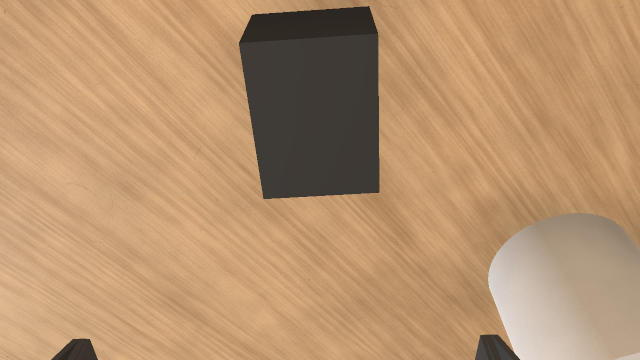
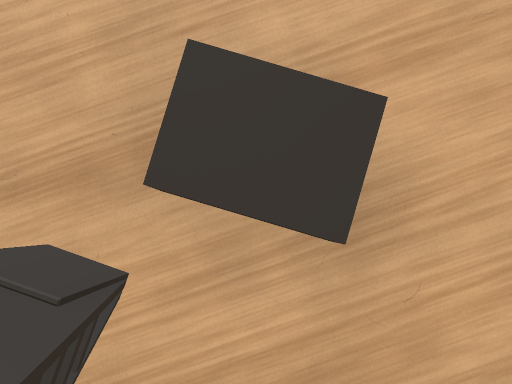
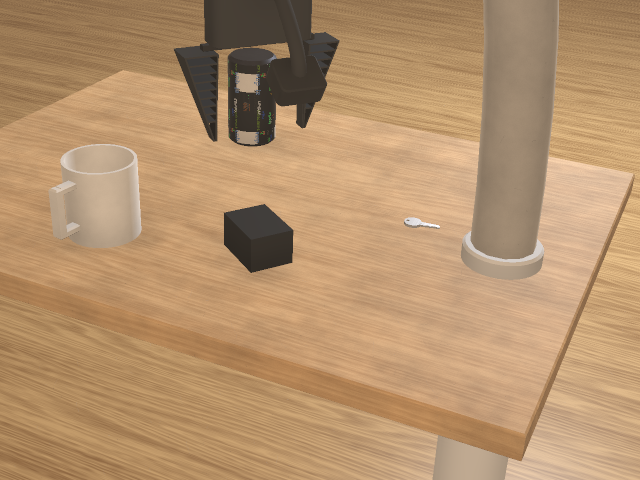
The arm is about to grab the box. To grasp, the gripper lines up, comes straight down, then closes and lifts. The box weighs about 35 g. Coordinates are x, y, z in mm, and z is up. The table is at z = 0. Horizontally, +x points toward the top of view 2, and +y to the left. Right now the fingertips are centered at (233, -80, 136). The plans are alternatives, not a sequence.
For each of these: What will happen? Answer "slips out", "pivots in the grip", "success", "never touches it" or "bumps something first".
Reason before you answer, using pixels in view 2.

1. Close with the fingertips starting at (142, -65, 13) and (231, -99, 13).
Open fingertips: (182, 366) and (276, 123)
Their height above the table: 13 mm
Way in: a finger hits the box at (260, 99).
Answer: bumps something first

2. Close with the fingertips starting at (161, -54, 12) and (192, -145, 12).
Open fingertips: (153, 313) and (399, 229)
Their height above the table: 12 mm
Way in: clear.
The fingers overlap it by 29 mm from their tips.
They meet a corner or a slope.
That's too steep for friction to hold.
Answer: slips out
